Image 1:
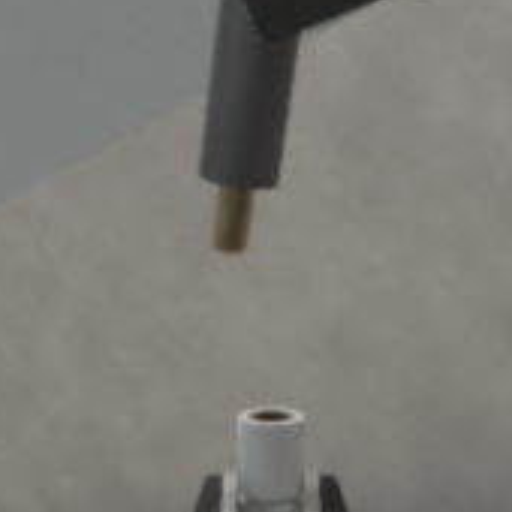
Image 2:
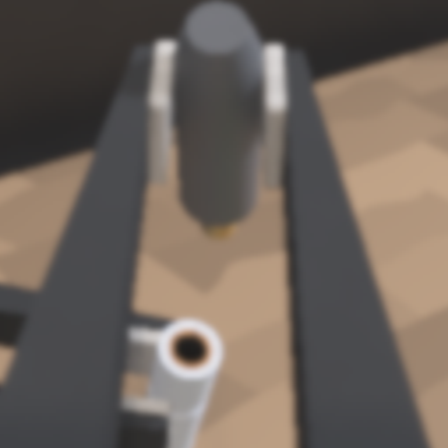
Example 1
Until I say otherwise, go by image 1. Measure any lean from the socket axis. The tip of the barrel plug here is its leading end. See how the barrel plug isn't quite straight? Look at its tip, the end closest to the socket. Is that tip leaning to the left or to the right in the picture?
Left
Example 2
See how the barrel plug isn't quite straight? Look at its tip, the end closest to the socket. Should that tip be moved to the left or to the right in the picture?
Right
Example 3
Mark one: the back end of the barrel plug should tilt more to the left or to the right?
left
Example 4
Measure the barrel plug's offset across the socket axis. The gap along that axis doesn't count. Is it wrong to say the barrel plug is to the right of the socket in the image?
Yes
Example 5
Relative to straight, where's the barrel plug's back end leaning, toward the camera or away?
It's leaning toward the camera.
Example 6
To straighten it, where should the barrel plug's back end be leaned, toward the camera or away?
It should be leaned away from the camera.
